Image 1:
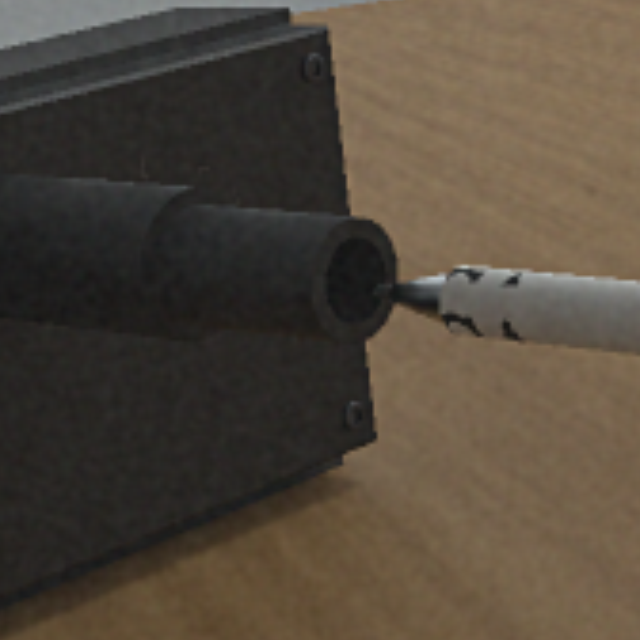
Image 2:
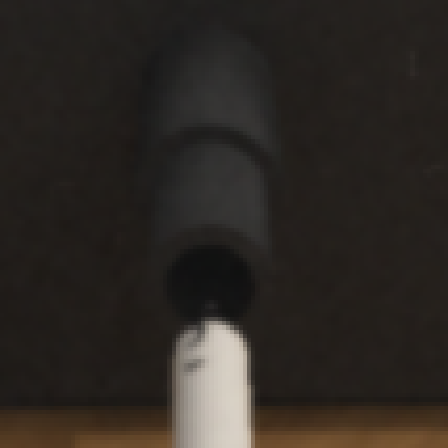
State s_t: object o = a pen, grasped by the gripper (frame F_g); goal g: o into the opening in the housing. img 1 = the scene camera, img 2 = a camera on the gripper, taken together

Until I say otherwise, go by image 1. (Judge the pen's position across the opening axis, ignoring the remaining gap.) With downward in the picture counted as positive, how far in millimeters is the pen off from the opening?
+1 mm
